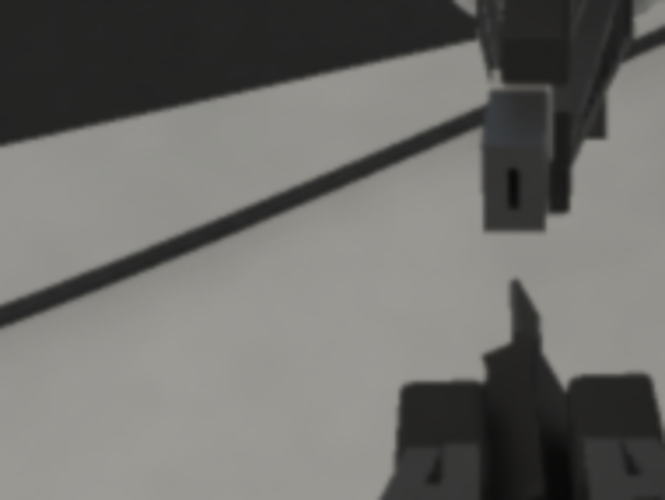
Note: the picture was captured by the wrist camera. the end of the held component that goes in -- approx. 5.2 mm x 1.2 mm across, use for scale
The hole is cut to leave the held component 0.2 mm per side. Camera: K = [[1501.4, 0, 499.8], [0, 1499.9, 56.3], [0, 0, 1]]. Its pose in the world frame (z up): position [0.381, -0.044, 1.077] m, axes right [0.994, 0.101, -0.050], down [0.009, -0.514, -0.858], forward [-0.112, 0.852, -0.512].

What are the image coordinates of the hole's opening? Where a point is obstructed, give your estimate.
(513, 189)
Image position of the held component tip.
(524, 298)
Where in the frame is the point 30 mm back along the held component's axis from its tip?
(539, 495)
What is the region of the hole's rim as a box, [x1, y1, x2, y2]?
[506, 168, 520, 210]
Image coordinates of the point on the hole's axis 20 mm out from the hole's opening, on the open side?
(503, 279)
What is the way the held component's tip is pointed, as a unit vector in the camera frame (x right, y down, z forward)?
[-0.03, -0.40, 0.92]
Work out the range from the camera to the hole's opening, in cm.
17.9 cm
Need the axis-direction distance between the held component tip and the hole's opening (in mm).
26.9 mm
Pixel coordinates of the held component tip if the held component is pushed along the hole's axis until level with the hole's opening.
(534, 174)
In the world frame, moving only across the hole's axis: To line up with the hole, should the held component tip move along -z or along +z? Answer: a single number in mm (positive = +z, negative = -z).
-2.0
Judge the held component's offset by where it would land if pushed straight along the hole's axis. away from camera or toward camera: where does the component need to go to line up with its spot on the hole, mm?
away from camera, 2.3 mm
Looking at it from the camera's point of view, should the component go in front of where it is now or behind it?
behind
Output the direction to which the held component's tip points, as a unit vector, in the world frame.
[-0.13, 0.98, -0.12]
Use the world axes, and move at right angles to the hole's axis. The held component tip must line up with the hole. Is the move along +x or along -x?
-x
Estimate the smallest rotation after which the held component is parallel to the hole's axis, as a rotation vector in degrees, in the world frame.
[0, -1, -5]
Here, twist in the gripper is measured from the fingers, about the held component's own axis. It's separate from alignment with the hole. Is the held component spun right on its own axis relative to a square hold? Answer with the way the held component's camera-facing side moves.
no
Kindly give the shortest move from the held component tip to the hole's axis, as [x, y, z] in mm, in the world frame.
[-2.6, -0.4, -2.0]
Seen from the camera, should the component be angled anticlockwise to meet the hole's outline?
No
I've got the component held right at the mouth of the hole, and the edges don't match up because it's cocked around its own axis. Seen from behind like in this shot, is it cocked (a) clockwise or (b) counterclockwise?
b
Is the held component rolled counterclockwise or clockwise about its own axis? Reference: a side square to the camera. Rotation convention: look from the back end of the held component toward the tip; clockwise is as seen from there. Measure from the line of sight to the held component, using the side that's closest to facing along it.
counterclockwise
